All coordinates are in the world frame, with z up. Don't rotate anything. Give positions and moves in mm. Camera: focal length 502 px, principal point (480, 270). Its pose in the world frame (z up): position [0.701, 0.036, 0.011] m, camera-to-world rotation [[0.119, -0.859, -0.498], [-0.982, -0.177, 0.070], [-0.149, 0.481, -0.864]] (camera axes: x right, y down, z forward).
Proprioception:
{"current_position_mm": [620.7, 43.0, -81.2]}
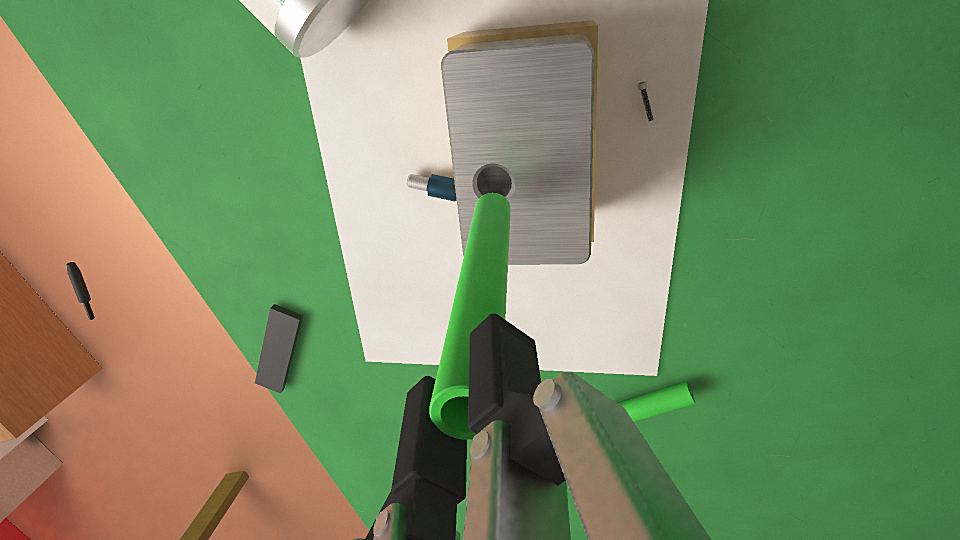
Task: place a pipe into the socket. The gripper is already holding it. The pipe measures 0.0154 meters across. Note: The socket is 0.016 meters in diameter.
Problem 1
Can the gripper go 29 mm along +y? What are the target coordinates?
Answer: [620.7, 72.0, -81.2]
